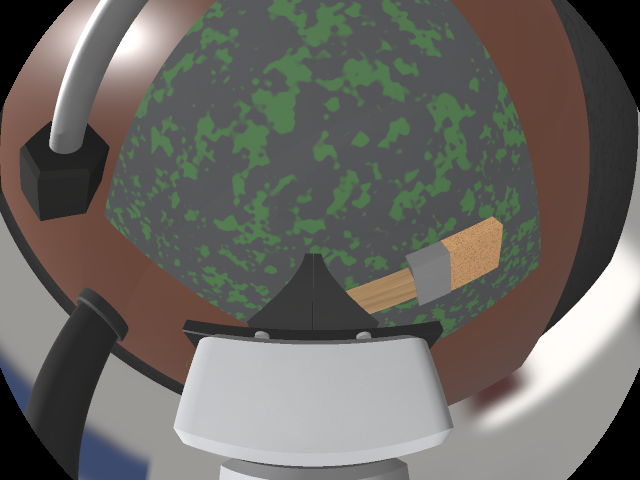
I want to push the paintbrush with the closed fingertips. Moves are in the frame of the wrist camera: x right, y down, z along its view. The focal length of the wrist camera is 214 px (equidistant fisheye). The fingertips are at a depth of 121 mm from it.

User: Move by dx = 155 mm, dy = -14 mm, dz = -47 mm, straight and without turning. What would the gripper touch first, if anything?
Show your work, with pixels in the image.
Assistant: Path of the gripper's tip: (313, 257) to (559, 233)
Height above the table: 5 mm to 40 mm
Nothing is in the way.
Answer: Nothing

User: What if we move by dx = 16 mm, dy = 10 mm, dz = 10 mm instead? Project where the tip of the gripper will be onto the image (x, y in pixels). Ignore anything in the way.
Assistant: (339, 272)
